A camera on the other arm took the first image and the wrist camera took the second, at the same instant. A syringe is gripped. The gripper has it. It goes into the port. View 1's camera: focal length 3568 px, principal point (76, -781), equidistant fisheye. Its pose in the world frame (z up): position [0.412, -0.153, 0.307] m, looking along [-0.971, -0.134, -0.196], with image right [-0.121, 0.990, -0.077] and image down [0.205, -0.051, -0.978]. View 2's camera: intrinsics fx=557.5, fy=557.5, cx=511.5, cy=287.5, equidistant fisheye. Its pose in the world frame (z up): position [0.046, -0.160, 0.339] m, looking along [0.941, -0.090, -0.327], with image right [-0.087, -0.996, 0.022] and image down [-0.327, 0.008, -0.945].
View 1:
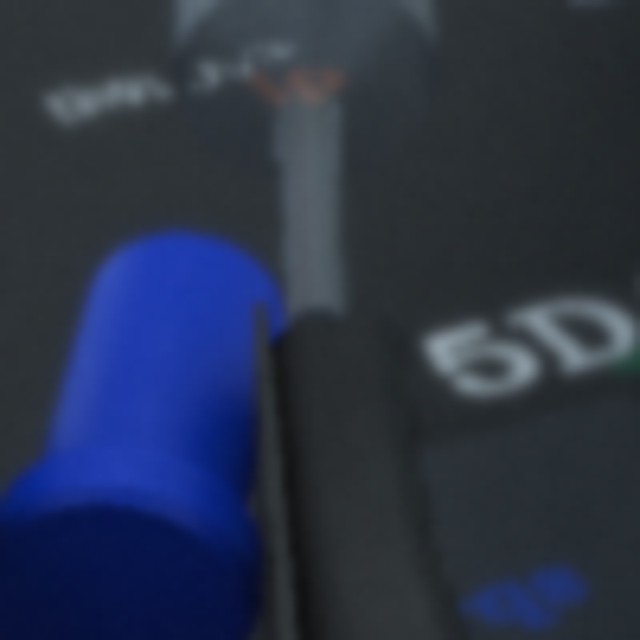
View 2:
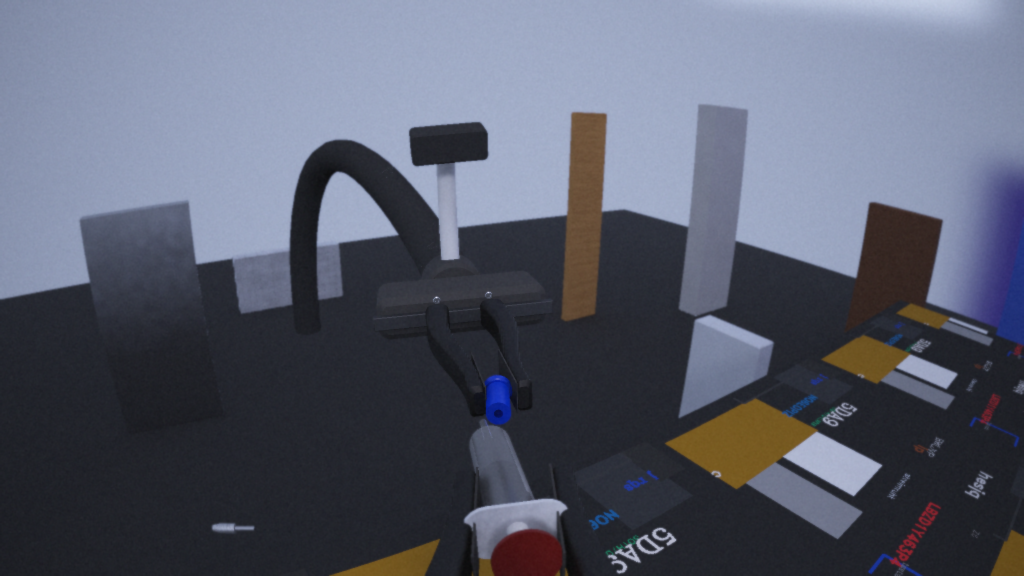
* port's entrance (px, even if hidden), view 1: (185, 316)
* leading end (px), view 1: (315, 326)
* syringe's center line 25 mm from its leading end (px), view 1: (305, 58)
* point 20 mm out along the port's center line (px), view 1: (231, 128)
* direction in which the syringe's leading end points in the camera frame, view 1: [-0.03, 0.38, -0.92]
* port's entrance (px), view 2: (498, 413)
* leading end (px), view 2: (482, 422)
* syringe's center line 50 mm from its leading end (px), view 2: (500, 477)
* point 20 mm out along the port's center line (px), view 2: (499, 437)
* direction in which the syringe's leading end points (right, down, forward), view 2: [-0.16, -0.14, 0.98]
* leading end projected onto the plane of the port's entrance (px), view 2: (483, 418)
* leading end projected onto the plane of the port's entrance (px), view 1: (310, 355)

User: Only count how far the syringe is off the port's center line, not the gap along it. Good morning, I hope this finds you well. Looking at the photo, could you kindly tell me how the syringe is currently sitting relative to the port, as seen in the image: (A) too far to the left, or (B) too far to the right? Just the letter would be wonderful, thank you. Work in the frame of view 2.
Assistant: A

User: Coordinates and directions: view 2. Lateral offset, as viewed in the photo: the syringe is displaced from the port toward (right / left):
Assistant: Left

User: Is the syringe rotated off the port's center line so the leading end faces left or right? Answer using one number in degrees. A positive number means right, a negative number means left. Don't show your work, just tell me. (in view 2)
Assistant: -7

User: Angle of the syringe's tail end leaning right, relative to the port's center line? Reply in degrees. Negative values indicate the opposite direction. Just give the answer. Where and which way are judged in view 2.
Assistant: 7

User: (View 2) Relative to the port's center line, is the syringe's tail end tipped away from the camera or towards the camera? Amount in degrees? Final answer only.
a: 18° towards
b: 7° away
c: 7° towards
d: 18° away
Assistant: c

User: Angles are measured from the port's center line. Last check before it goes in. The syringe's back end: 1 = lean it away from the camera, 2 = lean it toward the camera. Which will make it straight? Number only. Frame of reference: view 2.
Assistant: 1

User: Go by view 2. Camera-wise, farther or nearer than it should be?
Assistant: Farther

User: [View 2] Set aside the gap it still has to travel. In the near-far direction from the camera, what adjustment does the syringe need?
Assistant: Move it nearer the camera.

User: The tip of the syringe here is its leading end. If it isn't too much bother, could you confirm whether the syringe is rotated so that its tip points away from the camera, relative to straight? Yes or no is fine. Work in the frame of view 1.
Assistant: Yes

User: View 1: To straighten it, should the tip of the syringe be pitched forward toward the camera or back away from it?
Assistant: The tip should be pitched forward toward the camera.

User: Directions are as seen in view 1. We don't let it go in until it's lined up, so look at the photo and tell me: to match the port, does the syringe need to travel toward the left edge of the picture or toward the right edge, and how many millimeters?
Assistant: Toward the left edge, 6.9 mm
